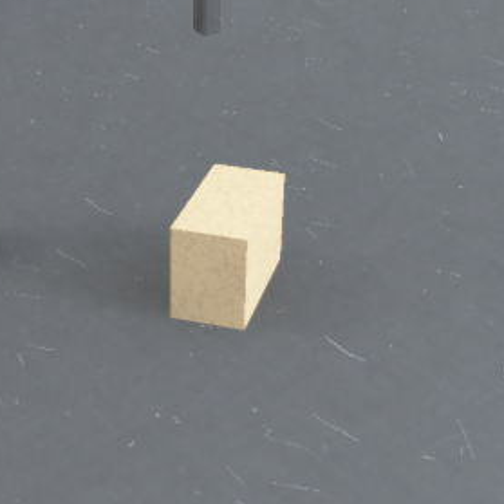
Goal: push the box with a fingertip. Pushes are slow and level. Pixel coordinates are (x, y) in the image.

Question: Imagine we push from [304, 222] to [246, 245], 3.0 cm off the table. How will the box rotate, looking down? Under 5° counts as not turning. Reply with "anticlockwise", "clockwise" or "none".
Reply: clockwise
